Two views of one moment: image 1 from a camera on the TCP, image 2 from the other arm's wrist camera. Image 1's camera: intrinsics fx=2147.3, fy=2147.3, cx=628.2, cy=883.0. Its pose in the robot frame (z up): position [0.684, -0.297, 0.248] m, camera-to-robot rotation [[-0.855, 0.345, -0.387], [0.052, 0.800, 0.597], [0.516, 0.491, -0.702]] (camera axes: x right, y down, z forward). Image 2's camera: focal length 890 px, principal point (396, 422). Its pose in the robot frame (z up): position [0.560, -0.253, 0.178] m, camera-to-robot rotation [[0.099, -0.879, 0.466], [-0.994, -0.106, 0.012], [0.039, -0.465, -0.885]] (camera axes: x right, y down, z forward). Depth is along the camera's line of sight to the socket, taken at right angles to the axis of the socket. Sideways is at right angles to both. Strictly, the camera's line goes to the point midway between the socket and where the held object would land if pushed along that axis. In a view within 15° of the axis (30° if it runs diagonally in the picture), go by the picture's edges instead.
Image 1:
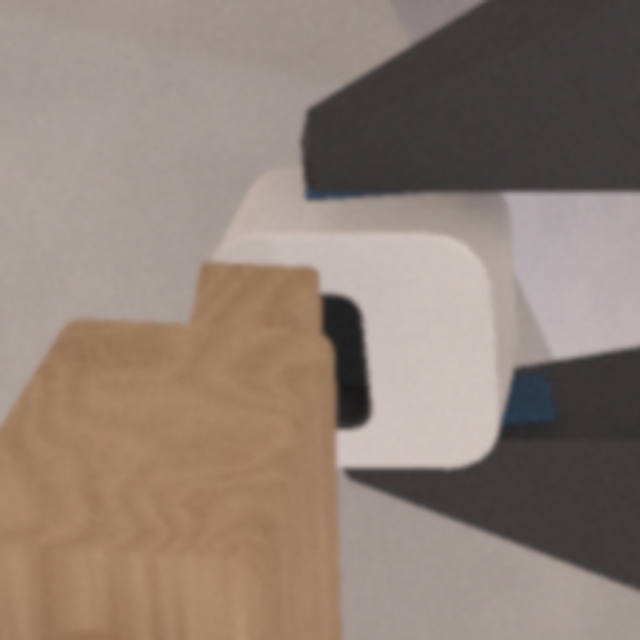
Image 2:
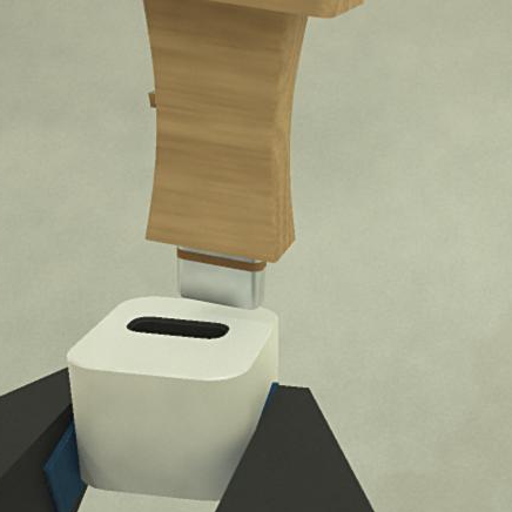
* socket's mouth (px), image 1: (336, 363)
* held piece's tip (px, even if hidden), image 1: (278, 328)
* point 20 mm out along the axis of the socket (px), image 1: (292, 472)
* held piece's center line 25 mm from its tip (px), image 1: (230, 448)
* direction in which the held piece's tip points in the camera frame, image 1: [0.01, -0.57, 0.82]
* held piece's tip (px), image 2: (220, 298)
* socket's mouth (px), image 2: (178, 327)
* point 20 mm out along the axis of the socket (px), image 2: (170, 162)
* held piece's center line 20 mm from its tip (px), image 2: (224, 137)
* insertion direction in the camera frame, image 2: [-0.07, 0.89, 0.46]
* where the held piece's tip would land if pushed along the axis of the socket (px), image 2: (221, 319)
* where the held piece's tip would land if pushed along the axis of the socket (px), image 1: (284, 314)
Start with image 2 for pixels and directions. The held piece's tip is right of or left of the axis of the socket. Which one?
right
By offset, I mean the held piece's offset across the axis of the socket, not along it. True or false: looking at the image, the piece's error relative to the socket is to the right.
True
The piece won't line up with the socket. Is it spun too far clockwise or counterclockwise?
It's spun 4° too far clockwise.
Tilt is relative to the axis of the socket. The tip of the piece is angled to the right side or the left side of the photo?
It is angled to the left side.
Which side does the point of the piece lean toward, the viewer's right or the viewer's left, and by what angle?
The viewer's left, 3°
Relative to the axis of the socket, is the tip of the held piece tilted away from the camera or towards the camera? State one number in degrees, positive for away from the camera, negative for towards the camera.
4
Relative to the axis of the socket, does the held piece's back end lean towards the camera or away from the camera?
towards
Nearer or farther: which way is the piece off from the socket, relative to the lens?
Farther
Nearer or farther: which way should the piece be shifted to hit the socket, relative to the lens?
Nearer
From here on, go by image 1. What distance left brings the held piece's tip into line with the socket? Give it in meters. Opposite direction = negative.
-0.005
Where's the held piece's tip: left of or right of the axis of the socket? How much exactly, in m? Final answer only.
0.005 m left
